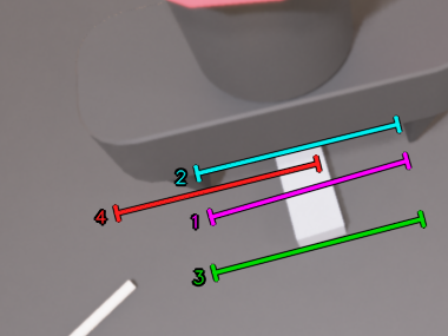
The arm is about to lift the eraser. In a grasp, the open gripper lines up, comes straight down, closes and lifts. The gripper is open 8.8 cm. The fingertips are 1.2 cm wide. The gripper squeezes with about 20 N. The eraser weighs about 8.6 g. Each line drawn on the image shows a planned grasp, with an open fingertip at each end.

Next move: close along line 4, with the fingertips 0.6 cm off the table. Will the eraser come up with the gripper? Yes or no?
No
